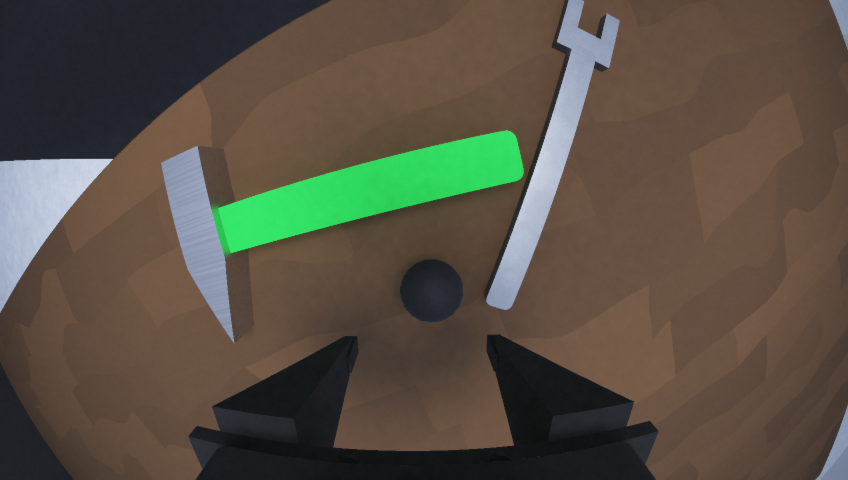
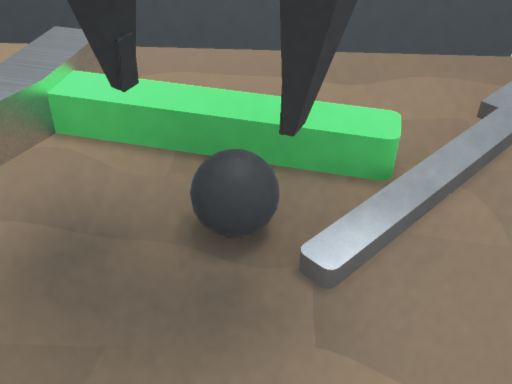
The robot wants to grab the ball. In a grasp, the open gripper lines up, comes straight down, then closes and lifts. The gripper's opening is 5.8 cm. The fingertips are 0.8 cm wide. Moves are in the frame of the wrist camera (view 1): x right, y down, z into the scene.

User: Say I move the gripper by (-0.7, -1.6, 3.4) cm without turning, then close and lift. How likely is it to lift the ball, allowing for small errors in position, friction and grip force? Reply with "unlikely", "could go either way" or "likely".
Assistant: could go either way

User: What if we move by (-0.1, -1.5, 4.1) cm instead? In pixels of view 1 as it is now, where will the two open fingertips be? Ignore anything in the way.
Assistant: (369, 297) and (473, 296)

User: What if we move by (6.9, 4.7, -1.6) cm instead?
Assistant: (510, 448) and (621, 430)
